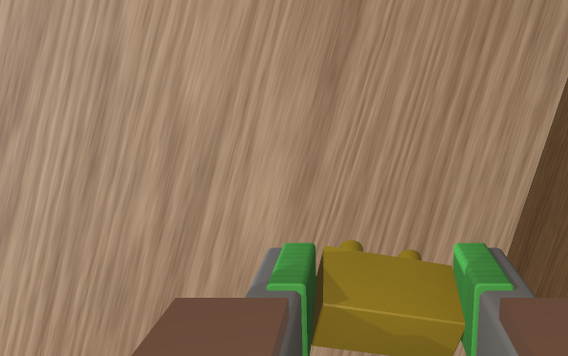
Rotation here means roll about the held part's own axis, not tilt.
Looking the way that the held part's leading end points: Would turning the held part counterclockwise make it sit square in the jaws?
Yes
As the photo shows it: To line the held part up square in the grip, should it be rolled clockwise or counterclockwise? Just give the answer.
Counterclockwise
